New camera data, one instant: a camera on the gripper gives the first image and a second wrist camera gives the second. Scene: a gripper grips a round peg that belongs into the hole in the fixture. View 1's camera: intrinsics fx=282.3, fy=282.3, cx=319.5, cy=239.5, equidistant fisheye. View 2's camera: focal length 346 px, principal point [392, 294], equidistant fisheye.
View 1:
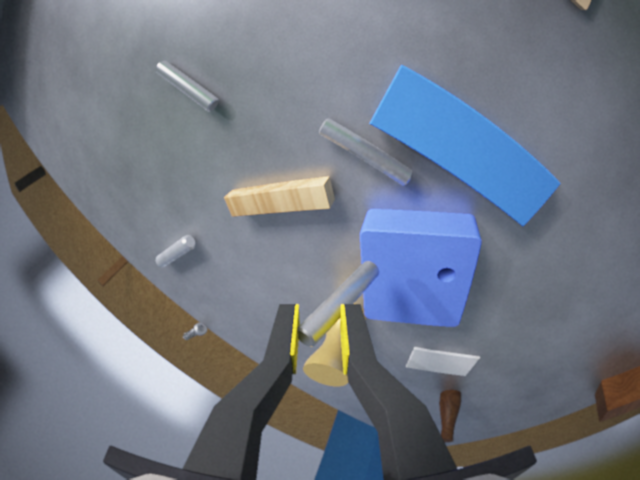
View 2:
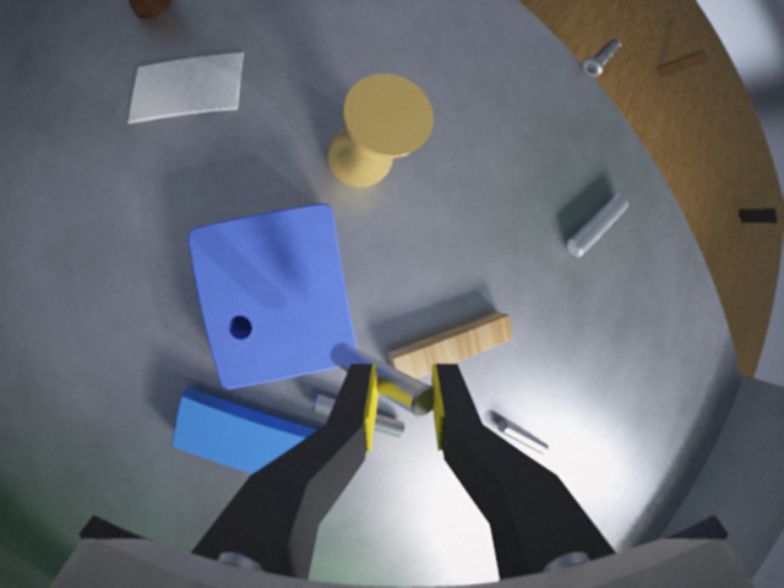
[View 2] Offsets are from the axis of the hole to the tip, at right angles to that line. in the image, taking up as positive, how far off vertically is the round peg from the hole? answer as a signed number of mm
-8 mm

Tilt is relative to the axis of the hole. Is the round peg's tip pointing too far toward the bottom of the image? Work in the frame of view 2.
No

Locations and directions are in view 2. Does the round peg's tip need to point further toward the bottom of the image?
Yes

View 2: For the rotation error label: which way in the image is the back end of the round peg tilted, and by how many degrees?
Right, 19°

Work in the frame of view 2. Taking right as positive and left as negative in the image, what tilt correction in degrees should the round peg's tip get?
19°

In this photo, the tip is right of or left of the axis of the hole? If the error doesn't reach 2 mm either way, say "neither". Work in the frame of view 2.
right

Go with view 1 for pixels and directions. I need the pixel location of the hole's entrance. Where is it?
[446, 275]

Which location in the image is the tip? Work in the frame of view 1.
[371, 268]

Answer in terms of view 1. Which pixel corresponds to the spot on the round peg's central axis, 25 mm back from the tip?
[342, 299]

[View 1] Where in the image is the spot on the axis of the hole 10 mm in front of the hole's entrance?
[447, 288]

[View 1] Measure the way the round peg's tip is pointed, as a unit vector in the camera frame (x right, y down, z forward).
[0.60, -0.45, 0.66]

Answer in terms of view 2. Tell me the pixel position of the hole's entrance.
[240, 327]

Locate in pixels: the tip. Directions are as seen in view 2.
[340, 353]

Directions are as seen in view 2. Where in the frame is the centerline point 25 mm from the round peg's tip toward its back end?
[375, 374]

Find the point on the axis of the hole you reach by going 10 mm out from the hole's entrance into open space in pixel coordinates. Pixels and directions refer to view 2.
[236, 332]

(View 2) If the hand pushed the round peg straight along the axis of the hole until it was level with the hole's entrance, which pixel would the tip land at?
[335, 343]

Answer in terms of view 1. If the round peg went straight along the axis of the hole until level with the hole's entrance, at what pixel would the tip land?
[376, 248]

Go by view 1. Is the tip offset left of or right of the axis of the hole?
left
